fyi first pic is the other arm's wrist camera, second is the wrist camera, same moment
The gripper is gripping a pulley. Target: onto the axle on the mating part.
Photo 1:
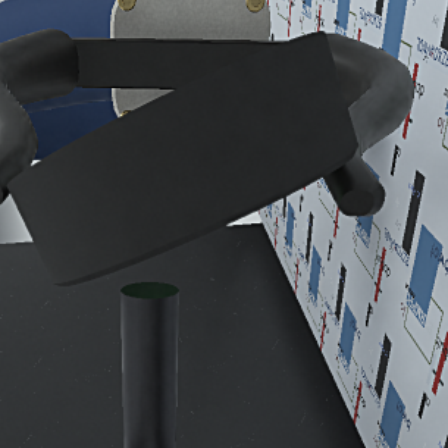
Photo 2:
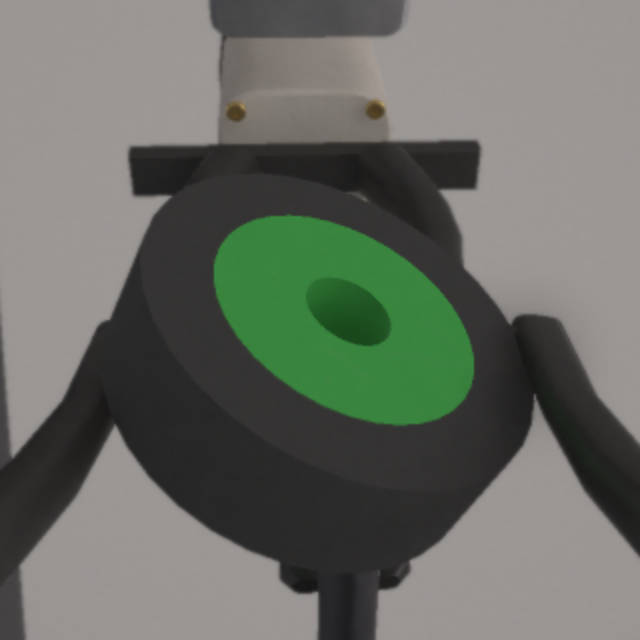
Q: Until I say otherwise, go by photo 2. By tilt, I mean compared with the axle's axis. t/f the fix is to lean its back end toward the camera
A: false
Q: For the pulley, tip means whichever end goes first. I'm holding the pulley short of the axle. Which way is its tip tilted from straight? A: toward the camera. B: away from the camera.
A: B
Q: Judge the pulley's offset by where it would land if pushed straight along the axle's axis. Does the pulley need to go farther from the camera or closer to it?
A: Farther from the camera, by 3.0 mm.
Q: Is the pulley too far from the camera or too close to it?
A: Too close to the camera, by 3.0 mm.
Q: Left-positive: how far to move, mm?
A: -7.0 mm
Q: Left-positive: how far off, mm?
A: 7.0 mm
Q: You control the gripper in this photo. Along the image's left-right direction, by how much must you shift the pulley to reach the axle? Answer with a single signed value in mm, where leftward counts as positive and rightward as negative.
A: -7.0 mm
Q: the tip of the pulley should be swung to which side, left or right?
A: right
